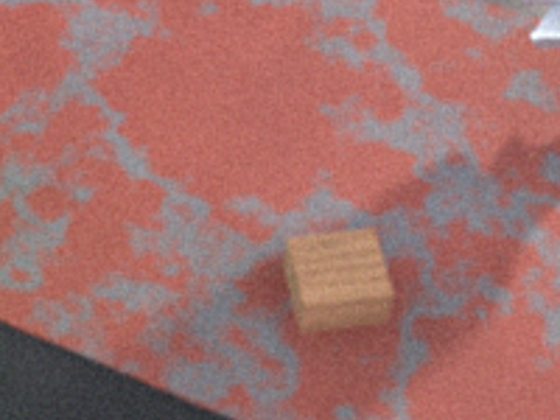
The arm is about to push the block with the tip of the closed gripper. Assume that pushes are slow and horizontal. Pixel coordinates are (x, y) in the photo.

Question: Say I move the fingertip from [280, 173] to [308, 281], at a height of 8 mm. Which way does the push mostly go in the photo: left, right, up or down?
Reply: down

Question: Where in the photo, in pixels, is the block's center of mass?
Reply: [337, 280]

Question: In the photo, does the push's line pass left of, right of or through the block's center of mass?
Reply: Left of it

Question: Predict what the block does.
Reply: It slides, and turns counterclockwise by about 40° (seen from above).
